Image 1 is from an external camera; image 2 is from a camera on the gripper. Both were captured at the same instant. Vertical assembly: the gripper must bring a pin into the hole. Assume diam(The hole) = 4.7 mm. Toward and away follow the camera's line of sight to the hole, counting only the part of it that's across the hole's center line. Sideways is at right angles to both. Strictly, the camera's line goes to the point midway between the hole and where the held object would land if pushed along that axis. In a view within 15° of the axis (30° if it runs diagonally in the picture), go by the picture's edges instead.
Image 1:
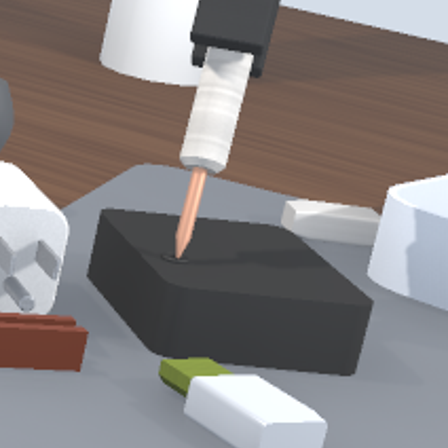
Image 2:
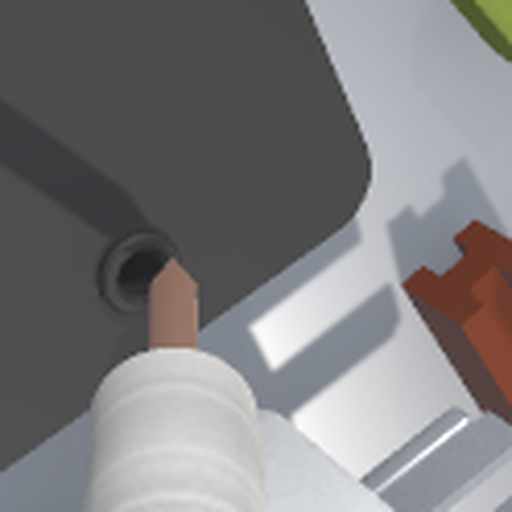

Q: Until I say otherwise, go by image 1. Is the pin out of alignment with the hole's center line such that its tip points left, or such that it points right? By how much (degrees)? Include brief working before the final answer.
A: Tip at [177, 258]
50 mm back along its center line: [218, 98]
If it were straight, that would be at [215, 94]
The difference has a component of 4.5 px right
At about 3.62 px/mm, that's 4.5 / 3.62 = 1.2 mm
Its rear end leans asin(1.2 / 50) = 1° that way, so its tip points left
=> left, 1 degree

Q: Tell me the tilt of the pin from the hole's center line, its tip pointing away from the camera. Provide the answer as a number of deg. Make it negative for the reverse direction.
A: -28

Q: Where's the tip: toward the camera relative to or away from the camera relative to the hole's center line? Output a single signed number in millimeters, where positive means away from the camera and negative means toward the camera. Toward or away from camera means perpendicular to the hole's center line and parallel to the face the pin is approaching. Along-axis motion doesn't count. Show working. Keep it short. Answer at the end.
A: Image 1: tip at [177, 258], hole at [175, 255]
Image 2: tip at [173, 261], hole at [143, 276]
Let g be the gap along the axis, d the offset away from image 1's camera, and s the offset to the right in image 1
s ≈ 0.8 mm
In image 1 it looks -0.5 mm out along the axis: 0.96 g + 0.28 d = -0.5
In image 2 it looks -2.8 mm across the axis (down is positive): 0.77 d - 0.64 s = -2.8
Solving: g = 0.3 mm, d = -3.0 mm
=> -3.0
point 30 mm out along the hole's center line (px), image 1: [197, 159]
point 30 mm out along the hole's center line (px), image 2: [316, 418]
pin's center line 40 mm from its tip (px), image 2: [174, 493]
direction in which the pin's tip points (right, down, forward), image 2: [0.02, -0.42, 0.91]
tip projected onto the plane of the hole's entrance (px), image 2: [171, 260]
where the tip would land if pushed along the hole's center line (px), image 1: [177, 259]

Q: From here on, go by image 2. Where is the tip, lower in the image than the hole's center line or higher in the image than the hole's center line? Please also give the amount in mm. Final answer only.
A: higher, 2.7 mm

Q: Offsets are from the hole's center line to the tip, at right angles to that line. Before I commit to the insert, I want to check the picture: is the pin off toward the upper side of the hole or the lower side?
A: It's off toward the upper side in the picture.
